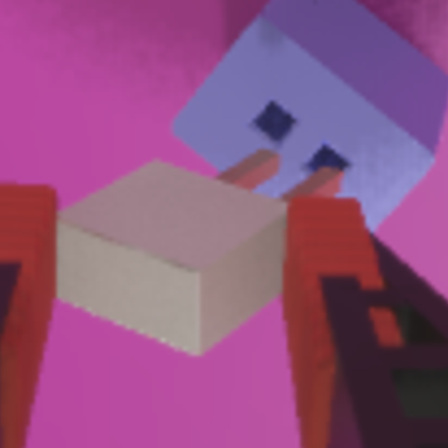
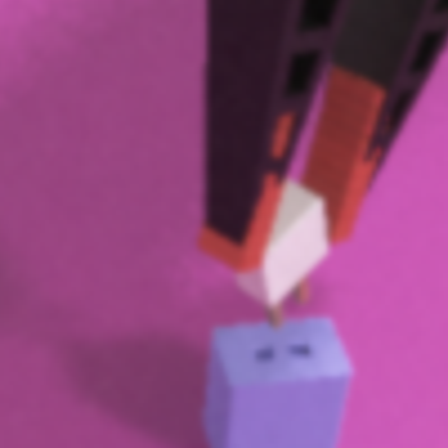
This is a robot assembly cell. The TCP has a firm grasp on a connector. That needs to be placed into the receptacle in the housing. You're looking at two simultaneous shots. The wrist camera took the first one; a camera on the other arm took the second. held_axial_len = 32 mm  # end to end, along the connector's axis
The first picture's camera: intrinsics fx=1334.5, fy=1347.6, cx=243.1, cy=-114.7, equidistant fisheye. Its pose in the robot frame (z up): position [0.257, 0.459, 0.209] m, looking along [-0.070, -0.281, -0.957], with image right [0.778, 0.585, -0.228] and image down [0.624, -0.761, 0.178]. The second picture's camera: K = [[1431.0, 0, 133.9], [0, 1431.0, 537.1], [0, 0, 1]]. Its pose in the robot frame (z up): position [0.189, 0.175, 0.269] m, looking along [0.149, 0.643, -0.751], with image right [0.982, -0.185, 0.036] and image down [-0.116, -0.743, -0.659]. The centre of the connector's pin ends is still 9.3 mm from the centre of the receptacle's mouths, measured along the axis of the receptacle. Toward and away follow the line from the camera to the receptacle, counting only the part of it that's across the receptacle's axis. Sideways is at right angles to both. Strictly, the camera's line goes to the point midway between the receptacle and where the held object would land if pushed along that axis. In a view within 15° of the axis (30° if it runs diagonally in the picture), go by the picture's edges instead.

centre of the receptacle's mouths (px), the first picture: (300, 144)
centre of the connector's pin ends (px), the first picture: (301, 169)
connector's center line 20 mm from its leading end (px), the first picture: (196, 238)
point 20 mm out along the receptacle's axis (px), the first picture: (263, 213)
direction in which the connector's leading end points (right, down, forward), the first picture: [0.55, -0.17, 0.82]
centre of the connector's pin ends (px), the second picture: (289, 311)
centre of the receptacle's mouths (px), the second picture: (281, 350)
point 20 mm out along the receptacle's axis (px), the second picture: (292, 276)
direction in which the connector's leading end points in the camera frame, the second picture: [0.18, 0.42, 0.89]
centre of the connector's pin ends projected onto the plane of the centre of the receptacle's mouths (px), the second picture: (283, 344)
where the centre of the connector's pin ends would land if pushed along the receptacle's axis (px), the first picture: (316, 139)
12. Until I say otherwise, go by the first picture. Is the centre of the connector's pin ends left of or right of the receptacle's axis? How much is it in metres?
right, 0.001 m
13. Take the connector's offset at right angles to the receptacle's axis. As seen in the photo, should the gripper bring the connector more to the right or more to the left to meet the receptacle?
It should bring it more to the left.
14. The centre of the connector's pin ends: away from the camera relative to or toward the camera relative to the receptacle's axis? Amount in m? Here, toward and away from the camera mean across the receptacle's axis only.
toward, 0.002 m
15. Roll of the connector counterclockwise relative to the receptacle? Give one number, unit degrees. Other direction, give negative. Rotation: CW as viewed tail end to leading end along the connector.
34
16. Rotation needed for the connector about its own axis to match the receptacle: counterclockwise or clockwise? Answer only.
clockwise
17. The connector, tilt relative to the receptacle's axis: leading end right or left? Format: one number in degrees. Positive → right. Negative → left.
18
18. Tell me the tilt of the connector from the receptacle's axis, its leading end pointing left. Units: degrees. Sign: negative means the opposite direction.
-18
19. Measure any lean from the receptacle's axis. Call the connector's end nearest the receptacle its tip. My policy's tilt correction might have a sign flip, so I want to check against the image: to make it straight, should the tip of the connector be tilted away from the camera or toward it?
The tip should be tilted away from the camera.
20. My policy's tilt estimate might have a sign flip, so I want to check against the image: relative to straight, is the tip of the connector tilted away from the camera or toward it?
The tip is tilted toward the camera.
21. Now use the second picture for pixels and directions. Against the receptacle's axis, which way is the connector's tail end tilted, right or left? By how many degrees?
left, 10°
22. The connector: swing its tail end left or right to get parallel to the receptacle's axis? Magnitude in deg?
right, 10°
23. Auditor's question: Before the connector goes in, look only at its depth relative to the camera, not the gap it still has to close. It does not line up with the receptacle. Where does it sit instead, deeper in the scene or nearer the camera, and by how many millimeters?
Deeper in the scene, 2 mm
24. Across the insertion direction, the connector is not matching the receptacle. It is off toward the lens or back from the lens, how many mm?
Back from the lens, 2 mm.
